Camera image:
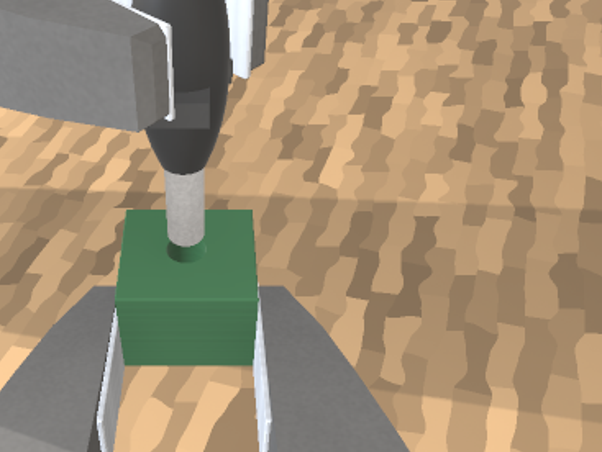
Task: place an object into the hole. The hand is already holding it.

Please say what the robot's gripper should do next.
It's lined up and straight, so slide it straight in.
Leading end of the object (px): (186,234)
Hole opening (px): (186,249)
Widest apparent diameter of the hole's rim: 40 px
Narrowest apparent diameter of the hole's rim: 27 px
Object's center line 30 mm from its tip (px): (180,44)
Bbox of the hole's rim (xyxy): [166, 235, 206, 263]
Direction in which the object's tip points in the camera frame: [0.00, 0.66, 0.75]
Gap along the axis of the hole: 0.30 cm
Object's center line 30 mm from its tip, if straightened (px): (180,44)
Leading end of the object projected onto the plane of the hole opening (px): (186,249)
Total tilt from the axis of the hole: 0°
